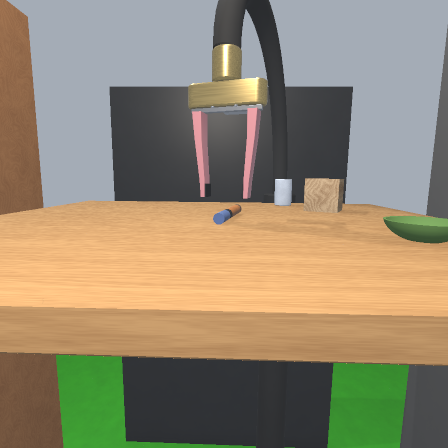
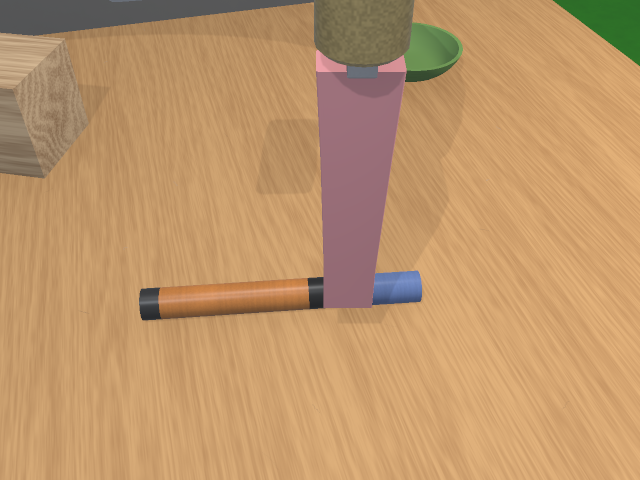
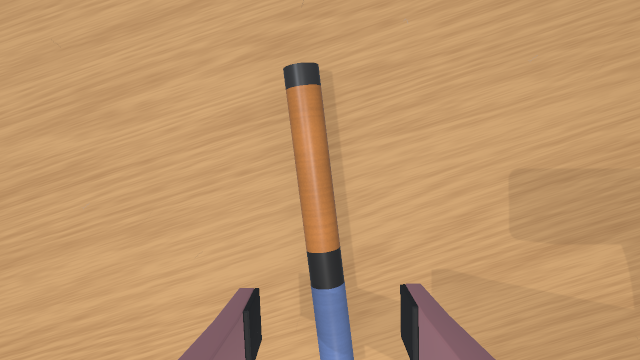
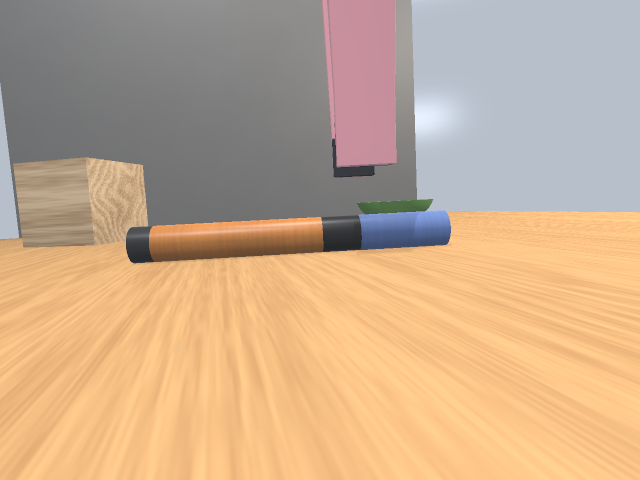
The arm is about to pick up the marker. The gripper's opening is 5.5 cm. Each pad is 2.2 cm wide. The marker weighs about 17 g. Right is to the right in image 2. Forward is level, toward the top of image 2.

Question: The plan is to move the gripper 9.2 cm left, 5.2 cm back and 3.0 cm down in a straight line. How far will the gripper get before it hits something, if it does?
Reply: About 7.1 cm
